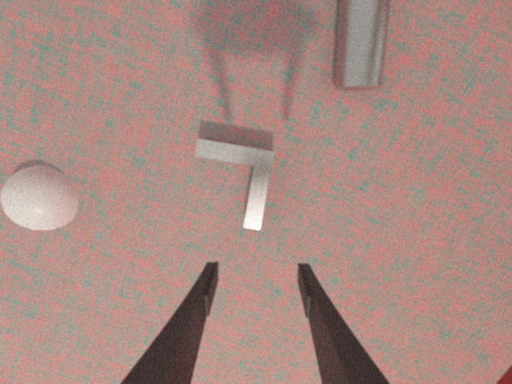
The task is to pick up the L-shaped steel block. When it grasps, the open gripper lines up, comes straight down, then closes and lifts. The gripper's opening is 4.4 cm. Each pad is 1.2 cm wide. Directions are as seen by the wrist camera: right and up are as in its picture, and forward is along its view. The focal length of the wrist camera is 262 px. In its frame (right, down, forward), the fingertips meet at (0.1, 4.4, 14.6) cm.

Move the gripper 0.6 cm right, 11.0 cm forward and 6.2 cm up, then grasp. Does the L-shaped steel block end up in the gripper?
Yes.

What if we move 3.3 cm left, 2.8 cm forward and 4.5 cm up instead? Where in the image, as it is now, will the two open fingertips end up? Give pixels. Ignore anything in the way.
(175, 190) and (241, 191)

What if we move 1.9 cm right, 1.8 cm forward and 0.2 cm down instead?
(252, 265) and (323, 266)

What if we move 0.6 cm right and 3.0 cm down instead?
(228, 324) and (307, 325)

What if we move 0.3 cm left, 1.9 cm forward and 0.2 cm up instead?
(218, 258) and (288, 259)

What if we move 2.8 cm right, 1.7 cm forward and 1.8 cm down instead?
(266, 291) and (337, 292)

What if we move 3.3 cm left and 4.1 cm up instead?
(158, 197) and (237, 198)

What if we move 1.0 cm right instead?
(236, 270) and (315, 271)
